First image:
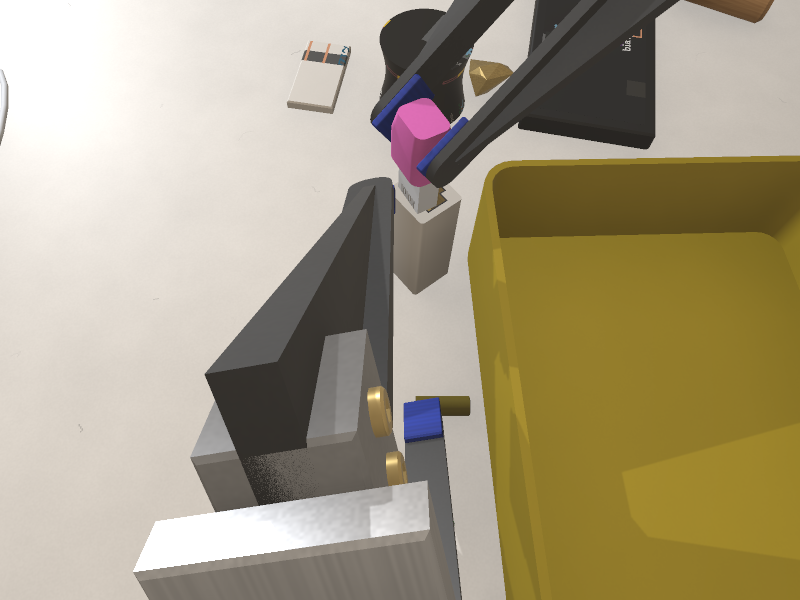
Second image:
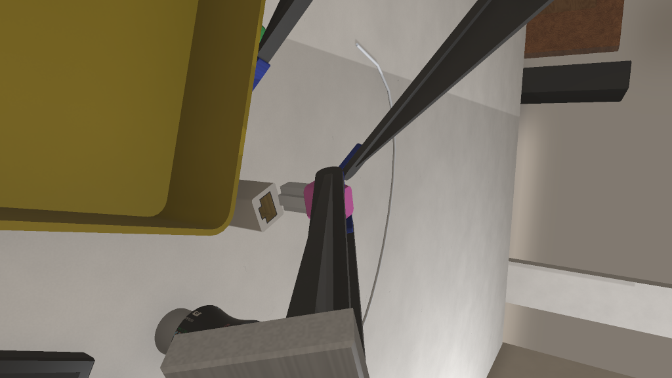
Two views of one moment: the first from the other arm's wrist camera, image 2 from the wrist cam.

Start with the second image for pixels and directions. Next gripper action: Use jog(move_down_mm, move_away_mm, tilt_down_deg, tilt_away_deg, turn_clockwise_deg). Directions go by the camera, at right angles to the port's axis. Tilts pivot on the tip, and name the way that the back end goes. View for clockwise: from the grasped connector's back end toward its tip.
jog(6.2, -3.2, 0, 0, -9)
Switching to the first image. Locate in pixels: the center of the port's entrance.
[424, 193]
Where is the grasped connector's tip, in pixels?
[417, 196]
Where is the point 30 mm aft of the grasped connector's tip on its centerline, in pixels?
[423, 124]
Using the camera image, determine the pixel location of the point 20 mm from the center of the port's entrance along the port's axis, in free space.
[429, 150]
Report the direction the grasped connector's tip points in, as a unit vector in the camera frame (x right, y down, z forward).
[-0.03, 0.47, 0.88]
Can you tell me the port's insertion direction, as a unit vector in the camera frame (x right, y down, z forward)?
[-0.03, 0.47, 0.88]
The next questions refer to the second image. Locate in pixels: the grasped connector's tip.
[286, 195]
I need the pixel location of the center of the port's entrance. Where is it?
[268, 207]
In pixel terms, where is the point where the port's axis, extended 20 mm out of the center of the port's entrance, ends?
[303, 212]
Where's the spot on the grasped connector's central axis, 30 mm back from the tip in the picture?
[342, 202]
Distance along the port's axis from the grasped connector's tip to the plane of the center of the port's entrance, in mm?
6.7 mm
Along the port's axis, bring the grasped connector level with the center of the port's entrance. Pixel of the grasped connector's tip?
[275, 194]
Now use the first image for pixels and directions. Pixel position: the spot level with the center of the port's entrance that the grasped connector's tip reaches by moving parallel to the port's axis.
[416, 209]
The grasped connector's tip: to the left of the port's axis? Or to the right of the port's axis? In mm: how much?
left, 2.3 mm
